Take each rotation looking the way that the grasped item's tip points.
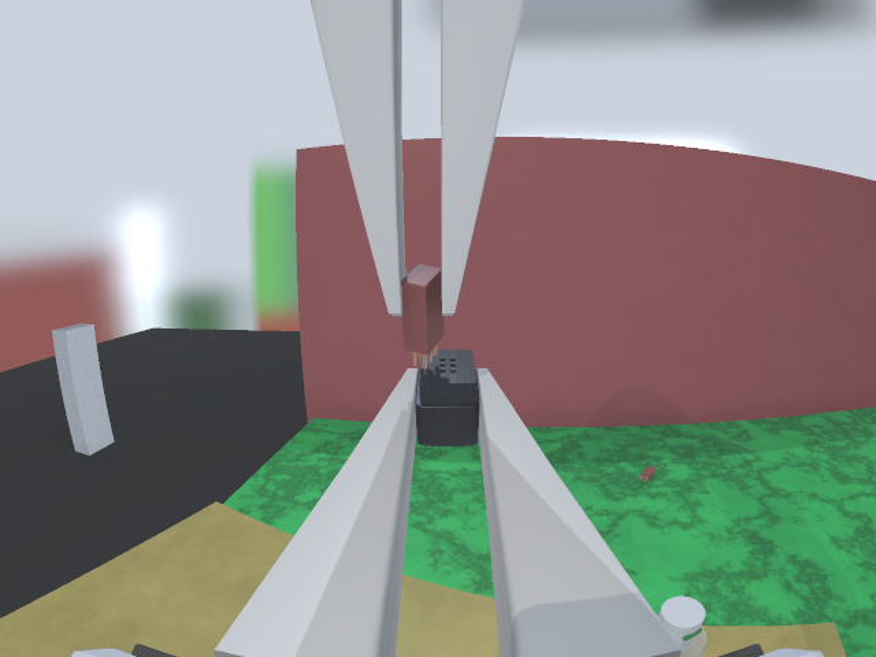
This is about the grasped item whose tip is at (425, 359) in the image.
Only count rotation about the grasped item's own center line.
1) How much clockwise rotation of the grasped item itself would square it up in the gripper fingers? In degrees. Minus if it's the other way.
-24

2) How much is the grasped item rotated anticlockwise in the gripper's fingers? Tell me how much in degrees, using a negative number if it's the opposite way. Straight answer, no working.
-24
